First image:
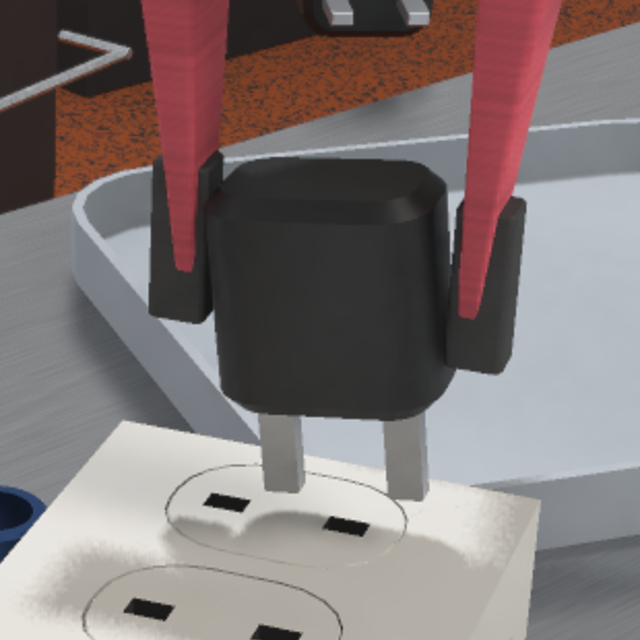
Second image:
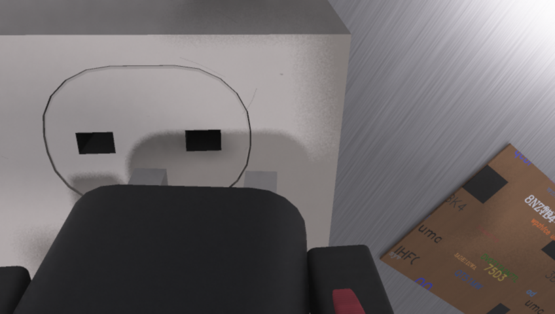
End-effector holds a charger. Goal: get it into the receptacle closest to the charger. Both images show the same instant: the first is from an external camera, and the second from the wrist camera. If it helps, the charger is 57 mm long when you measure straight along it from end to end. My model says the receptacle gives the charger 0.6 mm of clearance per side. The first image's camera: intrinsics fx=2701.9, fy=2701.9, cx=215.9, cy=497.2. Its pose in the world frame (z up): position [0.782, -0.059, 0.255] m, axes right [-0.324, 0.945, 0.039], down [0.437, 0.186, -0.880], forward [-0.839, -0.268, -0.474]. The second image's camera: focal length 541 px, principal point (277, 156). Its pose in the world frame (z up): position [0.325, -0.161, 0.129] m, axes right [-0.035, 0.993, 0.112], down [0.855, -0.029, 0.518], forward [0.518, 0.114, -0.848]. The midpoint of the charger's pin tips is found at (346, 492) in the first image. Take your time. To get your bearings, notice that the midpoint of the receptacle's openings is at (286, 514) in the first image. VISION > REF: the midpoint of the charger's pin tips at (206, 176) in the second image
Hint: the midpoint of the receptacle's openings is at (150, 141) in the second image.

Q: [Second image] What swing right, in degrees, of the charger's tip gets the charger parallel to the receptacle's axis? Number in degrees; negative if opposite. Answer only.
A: -7

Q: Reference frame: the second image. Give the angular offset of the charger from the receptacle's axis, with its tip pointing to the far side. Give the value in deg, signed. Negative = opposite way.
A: -1

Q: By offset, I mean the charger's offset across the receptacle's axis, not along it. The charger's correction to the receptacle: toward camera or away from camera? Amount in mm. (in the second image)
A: Toward camera, 2.1 mm.

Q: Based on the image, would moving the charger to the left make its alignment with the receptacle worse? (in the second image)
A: No

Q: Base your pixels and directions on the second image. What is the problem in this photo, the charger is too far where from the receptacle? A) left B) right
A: B

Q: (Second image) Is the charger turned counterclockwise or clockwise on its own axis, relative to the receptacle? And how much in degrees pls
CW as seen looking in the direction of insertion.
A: 1° counterclockwise
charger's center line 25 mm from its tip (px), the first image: (336, 359)
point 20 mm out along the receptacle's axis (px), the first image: (292, 412)
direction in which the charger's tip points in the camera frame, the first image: [0.09, 0.89, 0.44]
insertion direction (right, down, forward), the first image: [-0.04, 0.88, 0.47]
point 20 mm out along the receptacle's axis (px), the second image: (140, 197)
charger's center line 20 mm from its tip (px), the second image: (191, 242)
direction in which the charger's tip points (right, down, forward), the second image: [0.02, -0.52, 0.85]
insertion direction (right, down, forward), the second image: [-0.11, -0.52, 0.85]
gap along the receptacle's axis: 8.5 mm
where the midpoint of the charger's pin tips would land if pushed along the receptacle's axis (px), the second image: (206, 154)
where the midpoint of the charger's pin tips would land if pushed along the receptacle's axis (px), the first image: (343, 536)

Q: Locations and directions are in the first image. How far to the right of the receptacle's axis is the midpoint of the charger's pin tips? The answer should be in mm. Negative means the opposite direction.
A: 10.2

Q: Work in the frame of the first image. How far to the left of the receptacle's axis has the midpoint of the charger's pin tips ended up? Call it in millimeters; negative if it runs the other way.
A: -10.2

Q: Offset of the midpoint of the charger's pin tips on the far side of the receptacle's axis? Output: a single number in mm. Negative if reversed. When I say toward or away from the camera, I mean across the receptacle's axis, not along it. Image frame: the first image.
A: -6.5

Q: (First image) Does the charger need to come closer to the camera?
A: No.
